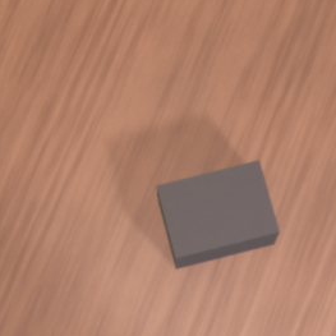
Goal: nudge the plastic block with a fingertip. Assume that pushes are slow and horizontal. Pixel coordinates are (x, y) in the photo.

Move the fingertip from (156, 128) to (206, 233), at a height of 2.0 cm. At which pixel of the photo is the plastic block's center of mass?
(216, 215)

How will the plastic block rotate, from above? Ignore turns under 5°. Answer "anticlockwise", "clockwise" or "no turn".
anticlockwise
